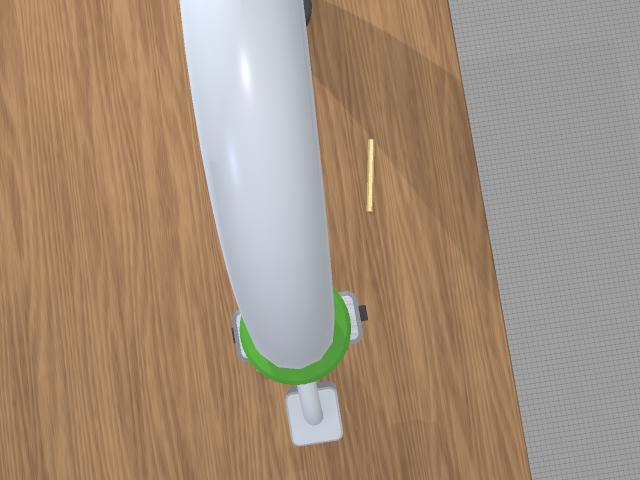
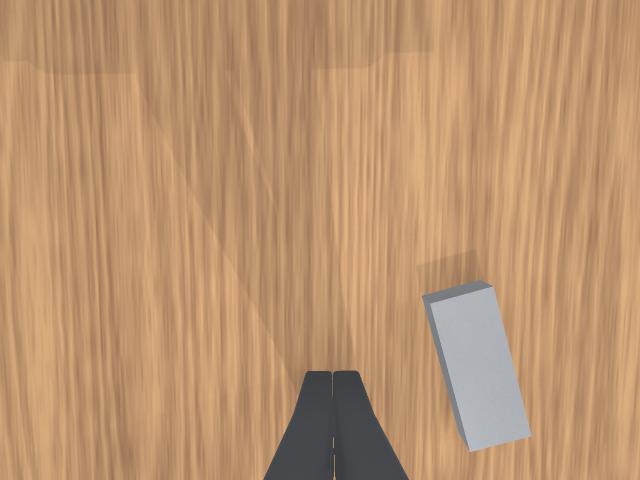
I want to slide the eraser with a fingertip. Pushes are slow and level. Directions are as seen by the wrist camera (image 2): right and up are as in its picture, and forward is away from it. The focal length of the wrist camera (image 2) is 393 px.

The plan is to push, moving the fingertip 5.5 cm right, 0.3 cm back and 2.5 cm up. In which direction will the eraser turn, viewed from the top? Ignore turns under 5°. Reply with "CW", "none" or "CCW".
CW

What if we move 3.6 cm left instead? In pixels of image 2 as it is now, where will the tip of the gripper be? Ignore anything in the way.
[229, 399]

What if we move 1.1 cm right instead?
[363, 399]

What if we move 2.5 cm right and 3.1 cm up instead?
[404, 310]
